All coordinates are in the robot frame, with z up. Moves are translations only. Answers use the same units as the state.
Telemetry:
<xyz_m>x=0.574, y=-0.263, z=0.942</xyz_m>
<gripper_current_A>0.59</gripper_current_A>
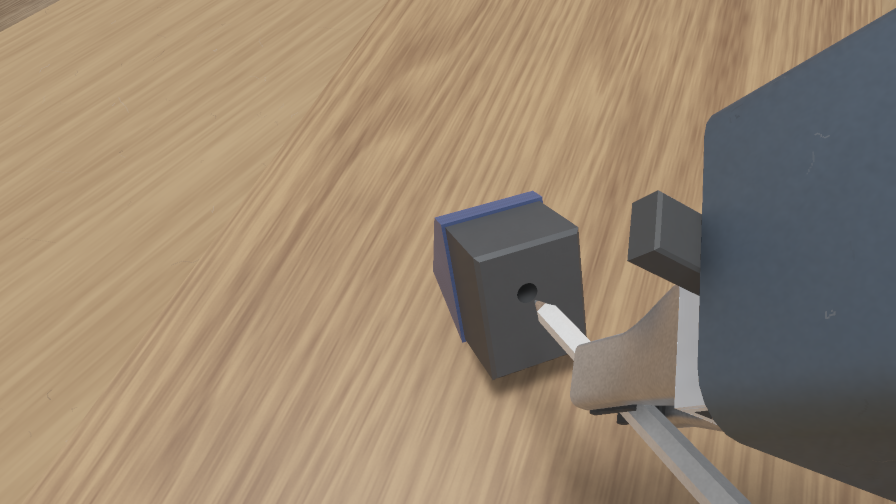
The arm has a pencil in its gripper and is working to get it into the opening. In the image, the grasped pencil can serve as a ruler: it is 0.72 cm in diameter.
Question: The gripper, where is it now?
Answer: x=0.574, y=-0.263, z=0.942
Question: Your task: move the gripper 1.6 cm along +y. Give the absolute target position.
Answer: x=0.574, y=-0.247, z=0.942
